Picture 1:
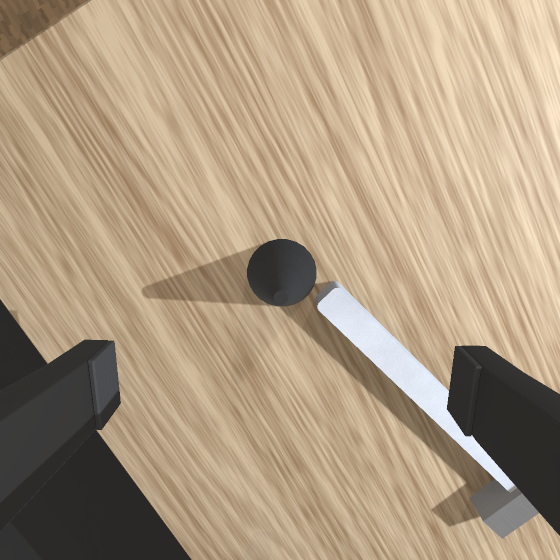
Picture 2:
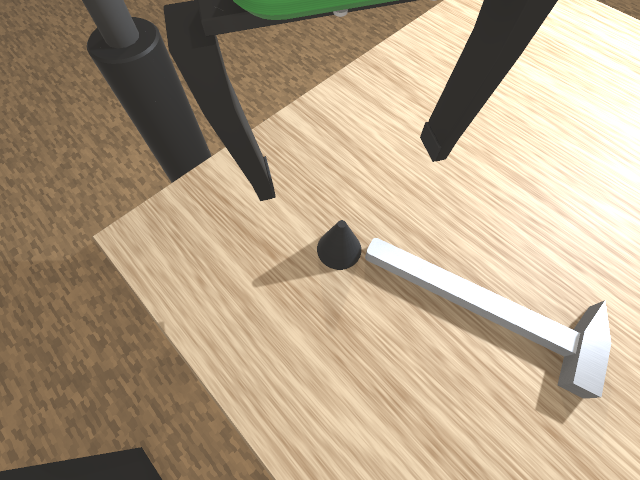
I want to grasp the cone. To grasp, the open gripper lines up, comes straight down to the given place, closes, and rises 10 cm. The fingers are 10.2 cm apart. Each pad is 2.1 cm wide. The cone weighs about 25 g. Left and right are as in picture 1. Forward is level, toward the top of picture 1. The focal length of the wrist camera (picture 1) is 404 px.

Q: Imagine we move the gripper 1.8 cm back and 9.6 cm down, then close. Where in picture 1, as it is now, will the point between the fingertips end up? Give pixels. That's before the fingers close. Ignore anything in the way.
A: (284, 319)

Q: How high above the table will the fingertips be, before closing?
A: 3.0 cm

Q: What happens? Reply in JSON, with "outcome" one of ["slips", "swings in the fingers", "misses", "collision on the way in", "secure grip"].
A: {"outcome": "slips"}

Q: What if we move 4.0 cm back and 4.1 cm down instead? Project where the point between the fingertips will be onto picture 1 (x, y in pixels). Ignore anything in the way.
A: (283, 411)

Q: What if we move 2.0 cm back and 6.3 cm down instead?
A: (284, 349)
